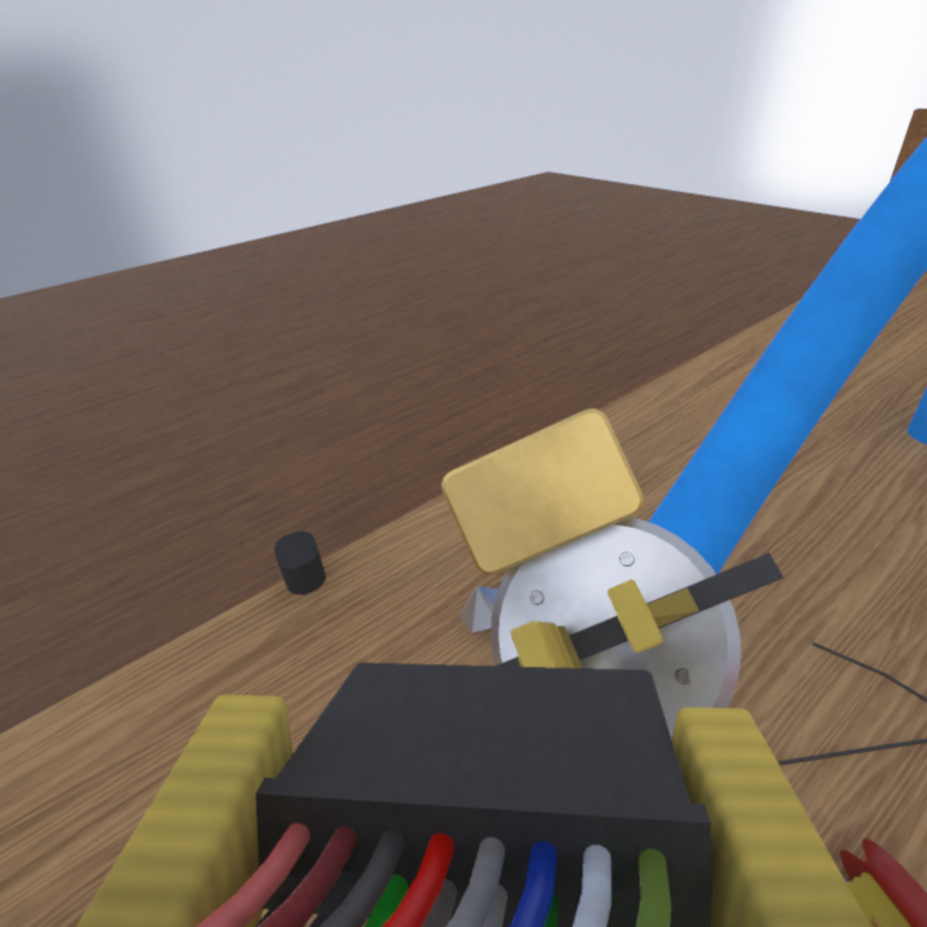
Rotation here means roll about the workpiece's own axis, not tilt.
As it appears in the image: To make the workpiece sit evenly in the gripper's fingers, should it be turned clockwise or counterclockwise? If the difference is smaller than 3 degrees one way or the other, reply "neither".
Clockwise
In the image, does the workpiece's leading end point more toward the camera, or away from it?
Away
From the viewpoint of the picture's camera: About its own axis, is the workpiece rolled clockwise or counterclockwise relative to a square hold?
Counterclockwise
